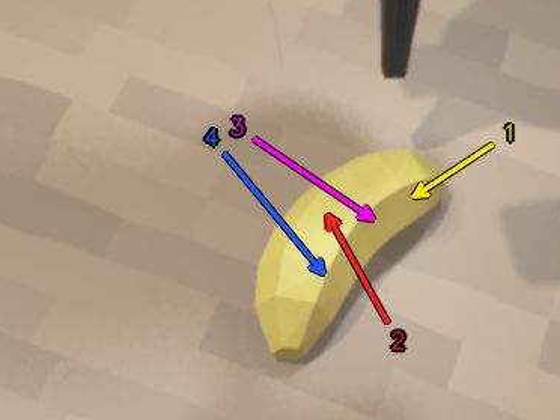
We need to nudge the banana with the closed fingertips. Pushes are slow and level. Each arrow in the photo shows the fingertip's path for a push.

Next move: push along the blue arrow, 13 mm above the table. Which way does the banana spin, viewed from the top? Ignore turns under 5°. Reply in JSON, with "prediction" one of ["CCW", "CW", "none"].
{"prediction": "CCW"}
